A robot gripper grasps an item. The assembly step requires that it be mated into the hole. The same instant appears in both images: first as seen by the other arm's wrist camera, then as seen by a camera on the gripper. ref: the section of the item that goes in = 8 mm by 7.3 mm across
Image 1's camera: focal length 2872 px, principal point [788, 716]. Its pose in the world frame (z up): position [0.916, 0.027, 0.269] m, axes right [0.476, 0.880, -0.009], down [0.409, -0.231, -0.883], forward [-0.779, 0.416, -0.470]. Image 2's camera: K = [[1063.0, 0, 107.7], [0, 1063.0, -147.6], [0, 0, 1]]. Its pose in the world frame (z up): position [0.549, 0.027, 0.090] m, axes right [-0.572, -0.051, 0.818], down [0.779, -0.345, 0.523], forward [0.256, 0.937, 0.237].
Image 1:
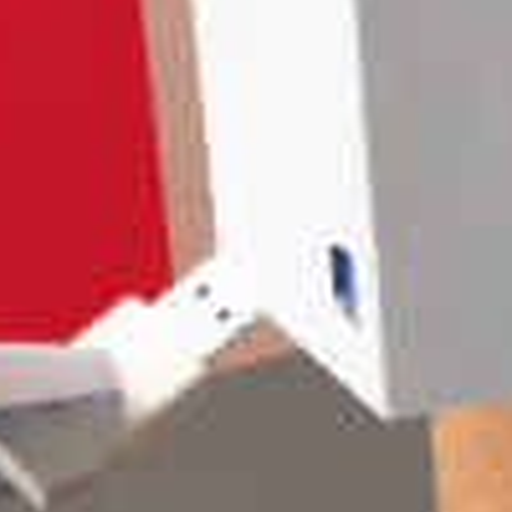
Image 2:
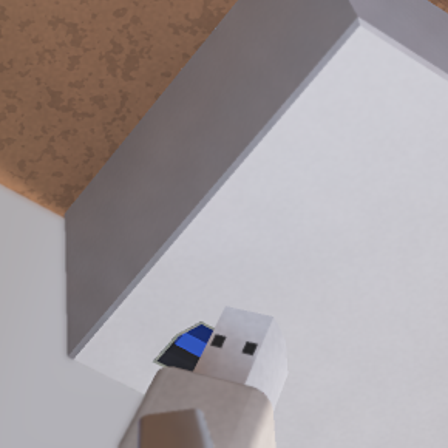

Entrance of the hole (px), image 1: [343, 282]
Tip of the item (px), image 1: [246, 285]
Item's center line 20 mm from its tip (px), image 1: [114, 393]
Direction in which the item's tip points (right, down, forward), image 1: [0.66, -0.65, 0.37]
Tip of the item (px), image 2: [252, 337]
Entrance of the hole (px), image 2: [201, 354]
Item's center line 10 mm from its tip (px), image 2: [223, 402]
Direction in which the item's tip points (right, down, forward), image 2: [0.42, -0.28, 0.86]
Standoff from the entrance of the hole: 7.8 mm
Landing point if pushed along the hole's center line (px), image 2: [240, 286]
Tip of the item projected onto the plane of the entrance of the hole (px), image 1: [311, 273]
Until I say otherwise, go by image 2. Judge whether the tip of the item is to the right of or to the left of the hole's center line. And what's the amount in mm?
6.2 mm right
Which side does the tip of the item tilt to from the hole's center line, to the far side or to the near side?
Far side
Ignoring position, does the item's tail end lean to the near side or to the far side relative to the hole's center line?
Near side
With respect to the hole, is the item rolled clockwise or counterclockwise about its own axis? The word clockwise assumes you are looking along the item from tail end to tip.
Counterclockwise
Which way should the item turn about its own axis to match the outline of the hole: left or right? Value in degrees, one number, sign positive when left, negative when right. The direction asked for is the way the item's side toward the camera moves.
-42
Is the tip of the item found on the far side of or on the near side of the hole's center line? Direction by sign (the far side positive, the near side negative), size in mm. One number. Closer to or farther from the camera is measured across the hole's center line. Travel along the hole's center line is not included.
-9.2
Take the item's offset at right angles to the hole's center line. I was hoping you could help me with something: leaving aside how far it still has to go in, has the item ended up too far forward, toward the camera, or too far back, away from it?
forward
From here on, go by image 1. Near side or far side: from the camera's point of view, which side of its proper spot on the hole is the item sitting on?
Far side
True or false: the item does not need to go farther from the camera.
True
